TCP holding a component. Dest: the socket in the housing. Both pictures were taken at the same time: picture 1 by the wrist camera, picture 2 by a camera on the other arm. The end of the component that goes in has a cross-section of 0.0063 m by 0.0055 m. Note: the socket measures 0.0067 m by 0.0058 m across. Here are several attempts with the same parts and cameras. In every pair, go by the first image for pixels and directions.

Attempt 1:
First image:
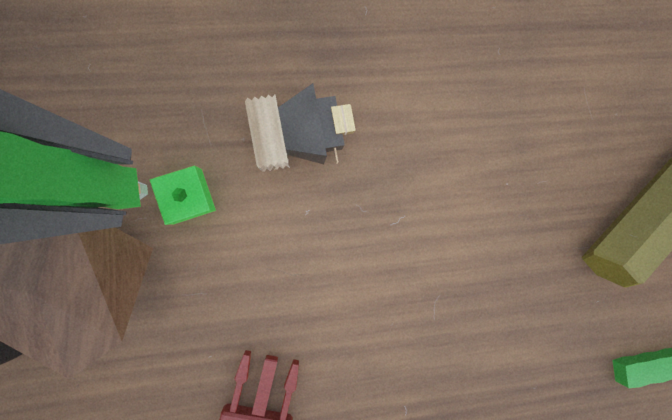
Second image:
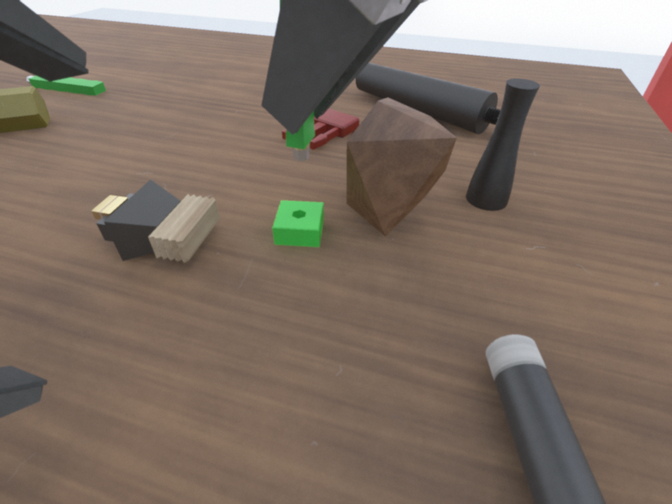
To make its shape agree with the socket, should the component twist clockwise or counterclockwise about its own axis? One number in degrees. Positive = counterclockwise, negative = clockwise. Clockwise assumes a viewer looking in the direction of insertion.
+11.7

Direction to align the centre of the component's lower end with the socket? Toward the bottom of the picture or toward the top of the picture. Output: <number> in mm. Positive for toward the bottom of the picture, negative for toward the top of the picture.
-1.0

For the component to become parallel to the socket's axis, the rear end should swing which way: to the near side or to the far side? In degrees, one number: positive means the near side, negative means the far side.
+1.4
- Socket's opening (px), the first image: (179,194)

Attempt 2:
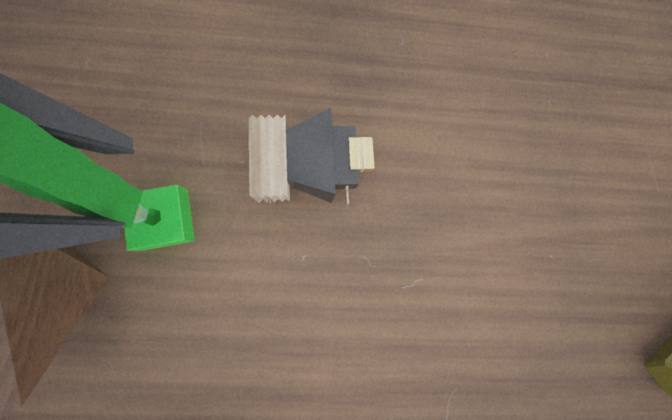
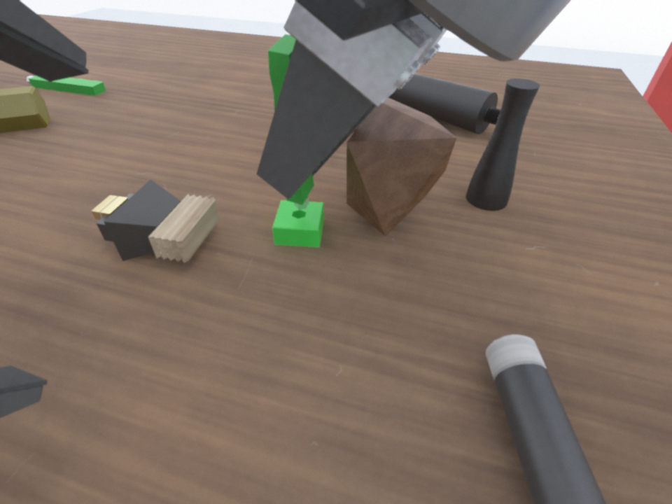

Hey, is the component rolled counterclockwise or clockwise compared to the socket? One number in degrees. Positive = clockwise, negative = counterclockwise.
+16.5

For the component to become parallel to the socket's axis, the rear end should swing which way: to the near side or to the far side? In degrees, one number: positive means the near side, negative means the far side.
+4.6
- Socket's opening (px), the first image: (152,216)

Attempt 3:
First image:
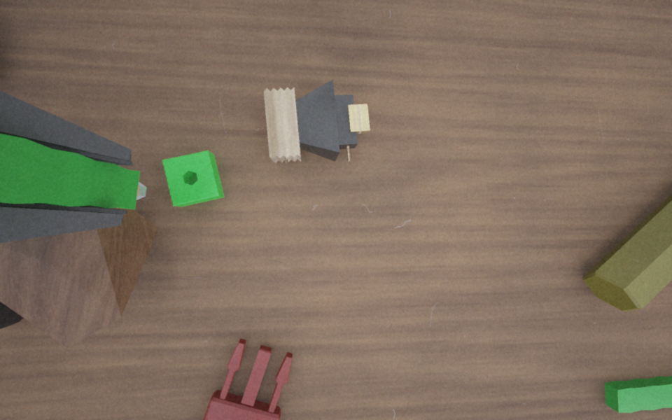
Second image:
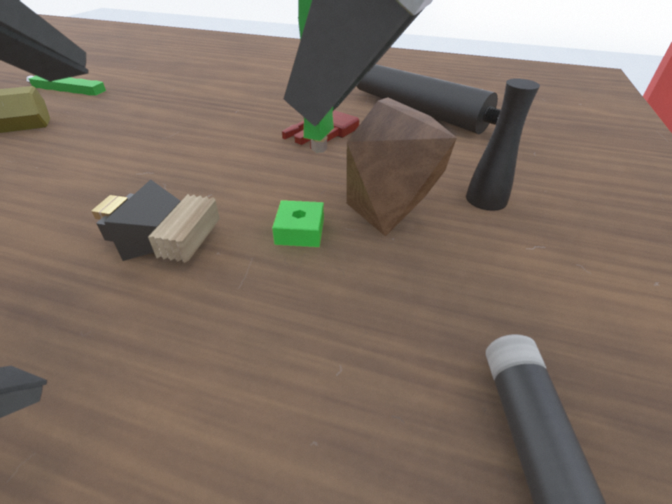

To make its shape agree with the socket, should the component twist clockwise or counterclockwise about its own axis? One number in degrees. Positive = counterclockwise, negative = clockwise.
+19.7

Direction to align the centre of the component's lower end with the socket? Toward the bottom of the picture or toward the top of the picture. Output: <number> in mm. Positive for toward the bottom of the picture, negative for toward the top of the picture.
-9.7

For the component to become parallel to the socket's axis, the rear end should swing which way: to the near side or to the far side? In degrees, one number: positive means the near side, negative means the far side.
0.0
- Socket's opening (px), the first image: (190,177)

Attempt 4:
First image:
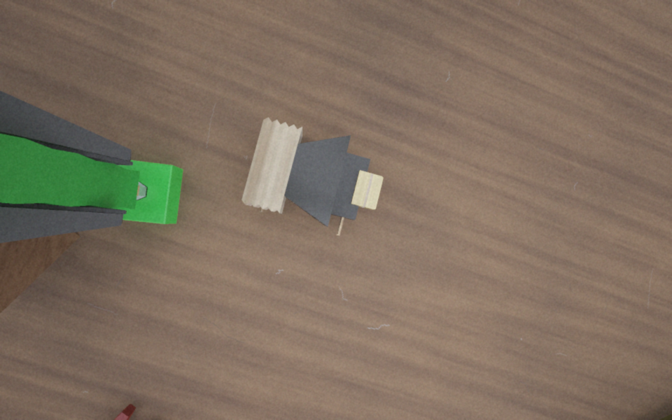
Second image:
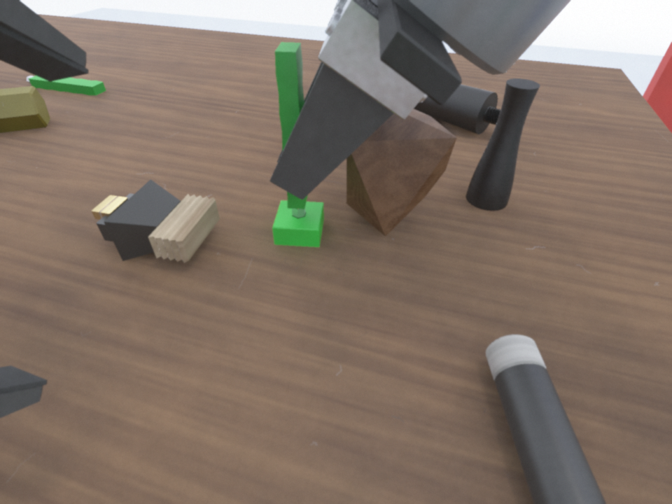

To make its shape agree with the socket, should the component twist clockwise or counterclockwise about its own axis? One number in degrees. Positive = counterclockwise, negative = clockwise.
0.0

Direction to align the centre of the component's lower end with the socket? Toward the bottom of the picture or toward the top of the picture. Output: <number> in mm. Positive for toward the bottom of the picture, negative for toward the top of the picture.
0.0

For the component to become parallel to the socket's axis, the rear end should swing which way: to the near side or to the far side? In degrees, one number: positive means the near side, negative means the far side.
0.0
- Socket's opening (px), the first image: (138,191)

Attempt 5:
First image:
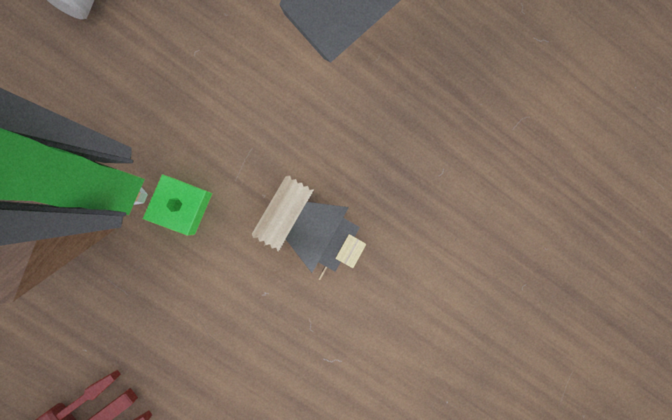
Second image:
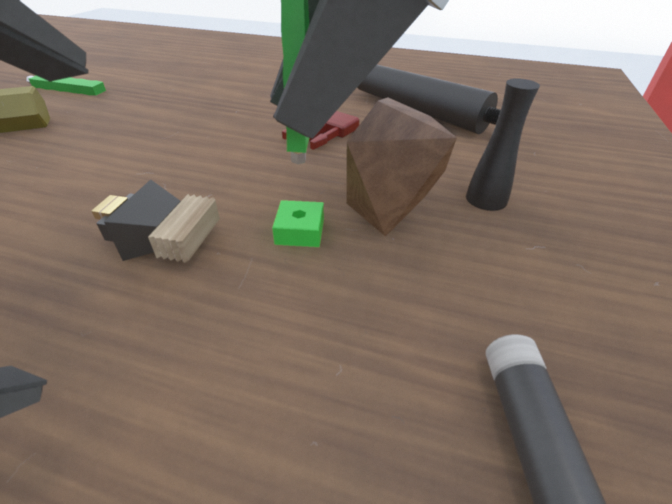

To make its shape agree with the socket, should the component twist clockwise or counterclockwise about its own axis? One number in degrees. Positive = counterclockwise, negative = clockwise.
-1.5

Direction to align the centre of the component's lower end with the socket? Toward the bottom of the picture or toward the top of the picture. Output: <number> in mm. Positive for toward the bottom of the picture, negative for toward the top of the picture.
+1.3

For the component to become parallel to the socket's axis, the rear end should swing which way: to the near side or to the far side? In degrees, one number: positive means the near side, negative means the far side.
+1.6
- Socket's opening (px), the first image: (174,204)

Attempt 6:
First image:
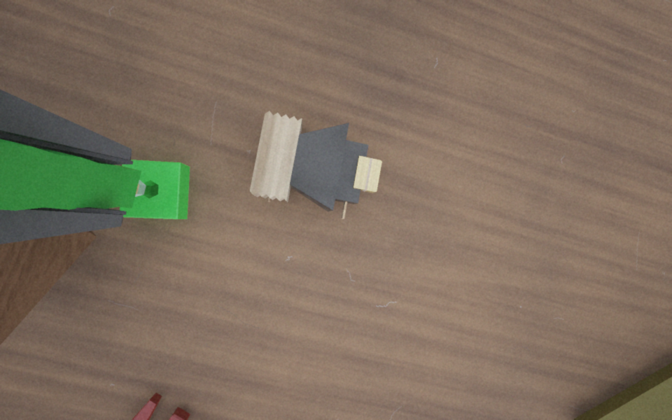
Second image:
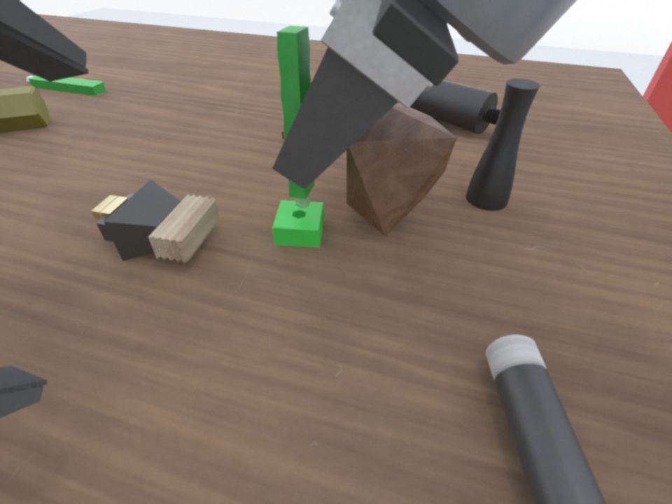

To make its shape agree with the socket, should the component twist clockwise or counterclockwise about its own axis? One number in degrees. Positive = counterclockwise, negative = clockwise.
+11.2

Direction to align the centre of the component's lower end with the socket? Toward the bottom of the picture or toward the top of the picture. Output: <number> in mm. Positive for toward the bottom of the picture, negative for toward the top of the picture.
-0.4

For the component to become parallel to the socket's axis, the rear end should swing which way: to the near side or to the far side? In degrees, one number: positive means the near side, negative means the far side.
-0.7
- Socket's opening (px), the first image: (149,189)
